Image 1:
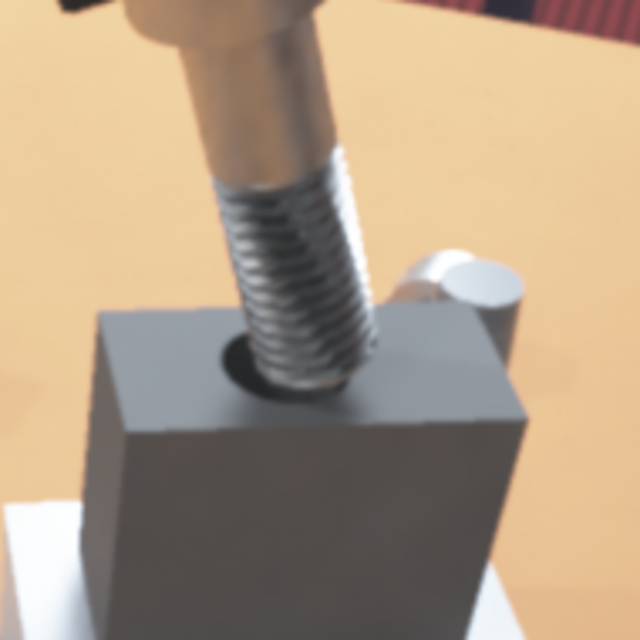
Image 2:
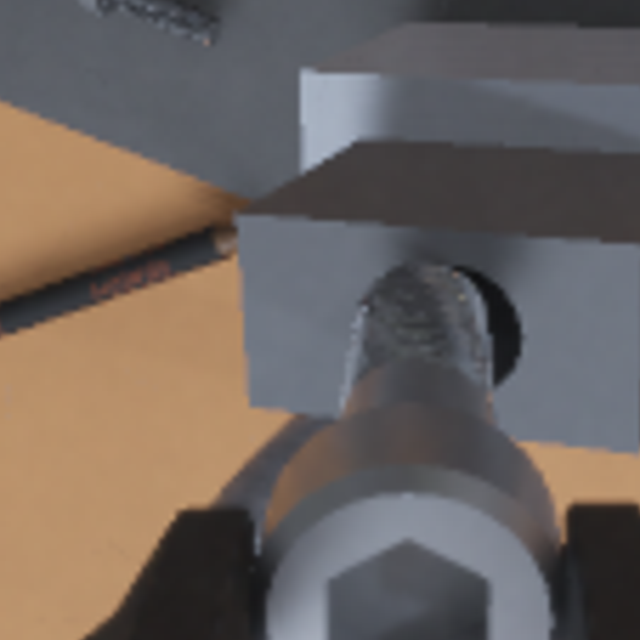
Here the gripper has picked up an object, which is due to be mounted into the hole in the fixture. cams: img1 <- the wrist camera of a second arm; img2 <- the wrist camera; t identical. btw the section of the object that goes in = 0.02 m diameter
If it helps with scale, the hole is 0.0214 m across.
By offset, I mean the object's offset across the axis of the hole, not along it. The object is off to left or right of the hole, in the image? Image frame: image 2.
Left

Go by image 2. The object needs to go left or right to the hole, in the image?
Right

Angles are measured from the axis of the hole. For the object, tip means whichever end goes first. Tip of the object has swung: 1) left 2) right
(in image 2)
1

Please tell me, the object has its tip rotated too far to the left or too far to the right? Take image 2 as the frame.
Too far to the left.

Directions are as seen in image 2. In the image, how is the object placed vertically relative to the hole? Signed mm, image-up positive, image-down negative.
+2.7 mm
